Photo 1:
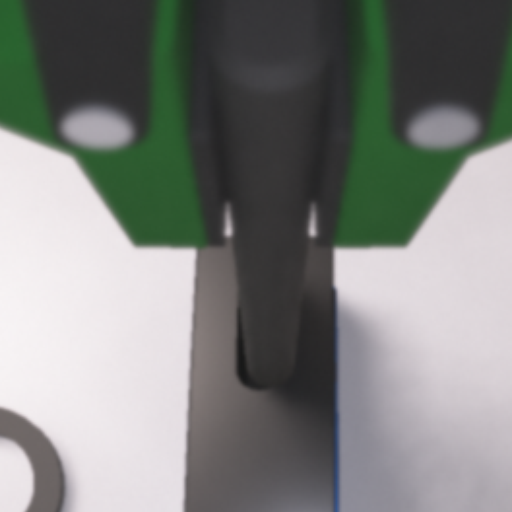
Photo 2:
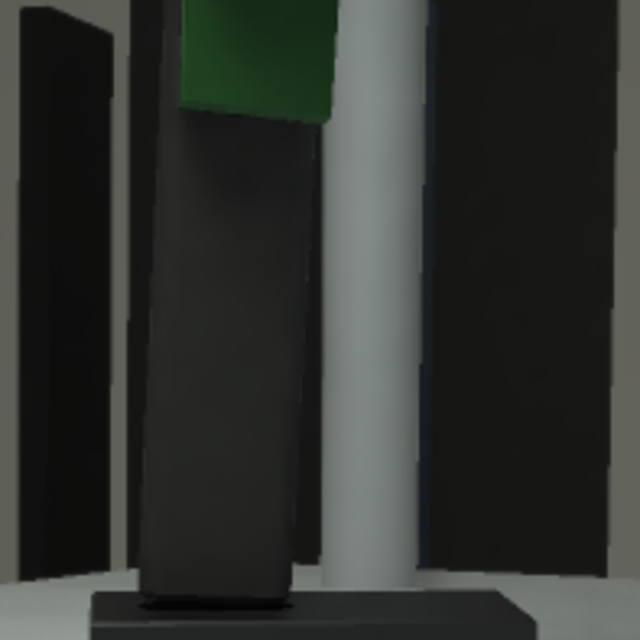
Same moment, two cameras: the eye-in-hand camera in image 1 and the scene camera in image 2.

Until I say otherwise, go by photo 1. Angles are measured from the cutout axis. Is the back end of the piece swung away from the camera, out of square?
No

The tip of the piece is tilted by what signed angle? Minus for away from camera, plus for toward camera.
-3°

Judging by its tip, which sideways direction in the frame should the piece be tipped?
Right

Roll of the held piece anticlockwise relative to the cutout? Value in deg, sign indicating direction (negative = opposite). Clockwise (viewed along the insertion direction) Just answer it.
1

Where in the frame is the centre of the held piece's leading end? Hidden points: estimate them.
(270, 325)

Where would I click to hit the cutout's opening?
(260, 328)

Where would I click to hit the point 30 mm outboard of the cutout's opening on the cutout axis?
(249, 272)

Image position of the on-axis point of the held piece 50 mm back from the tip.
(270, 229)

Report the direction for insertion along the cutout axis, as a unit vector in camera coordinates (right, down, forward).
[0.05, 0.48, 0.88]

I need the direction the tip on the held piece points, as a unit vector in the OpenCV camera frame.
[0.00, 0.44, 0.90]

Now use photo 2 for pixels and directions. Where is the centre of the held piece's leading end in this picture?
(214, 599)

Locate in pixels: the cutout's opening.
(217, 605)

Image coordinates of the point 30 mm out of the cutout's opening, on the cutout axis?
(219, 421)

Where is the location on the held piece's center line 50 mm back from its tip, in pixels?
(230, 292)

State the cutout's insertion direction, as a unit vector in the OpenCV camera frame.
[-0.04, 0.99, 0.13]

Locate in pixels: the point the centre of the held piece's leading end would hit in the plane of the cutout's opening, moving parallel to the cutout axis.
(214, 603)

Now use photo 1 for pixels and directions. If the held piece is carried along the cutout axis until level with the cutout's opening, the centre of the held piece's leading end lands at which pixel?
(270, 326)
